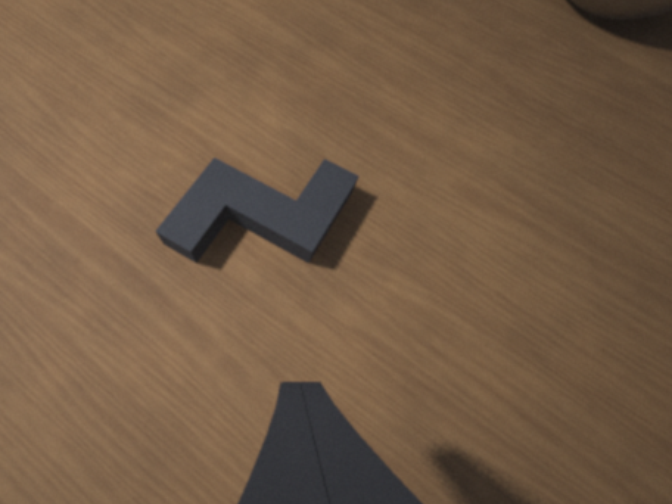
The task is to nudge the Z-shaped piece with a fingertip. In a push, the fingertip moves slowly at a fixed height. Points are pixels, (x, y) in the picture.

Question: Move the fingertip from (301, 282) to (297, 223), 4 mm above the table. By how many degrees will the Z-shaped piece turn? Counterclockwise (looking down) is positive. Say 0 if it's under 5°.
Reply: 20

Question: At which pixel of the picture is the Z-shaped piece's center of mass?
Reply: (261, 210)

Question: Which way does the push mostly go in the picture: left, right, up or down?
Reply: up
